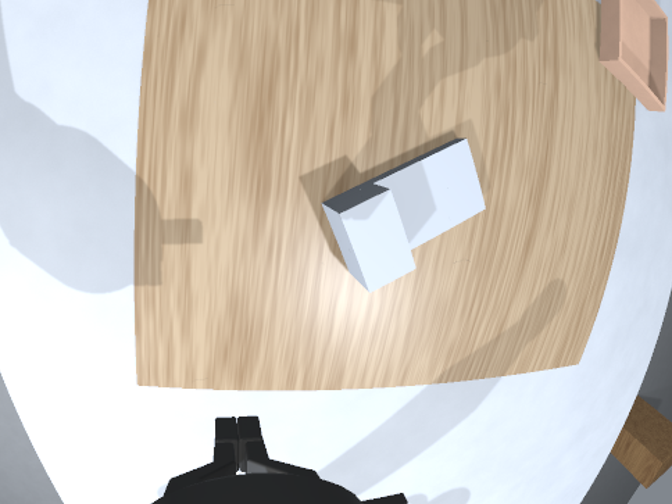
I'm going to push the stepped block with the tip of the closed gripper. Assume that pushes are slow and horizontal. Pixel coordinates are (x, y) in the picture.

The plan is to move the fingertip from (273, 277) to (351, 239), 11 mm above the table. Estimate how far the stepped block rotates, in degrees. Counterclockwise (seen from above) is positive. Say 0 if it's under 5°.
0

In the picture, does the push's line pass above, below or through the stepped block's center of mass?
Through it
